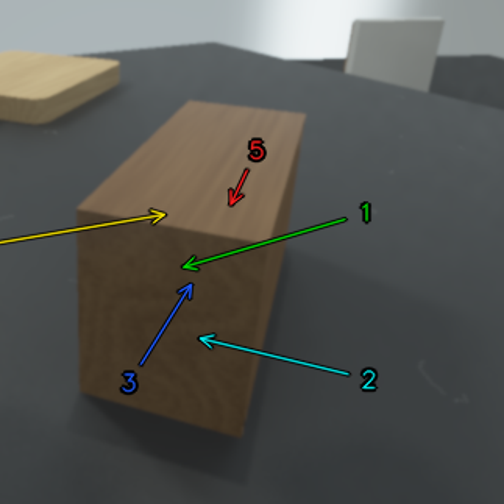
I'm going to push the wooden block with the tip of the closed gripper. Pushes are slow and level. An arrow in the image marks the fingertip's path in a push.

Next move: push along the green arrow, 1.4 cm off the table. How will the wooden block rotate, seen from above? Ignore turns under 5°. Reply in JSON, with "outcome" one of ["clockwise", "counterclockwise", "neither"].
{"outcome": "counterclockwise"}
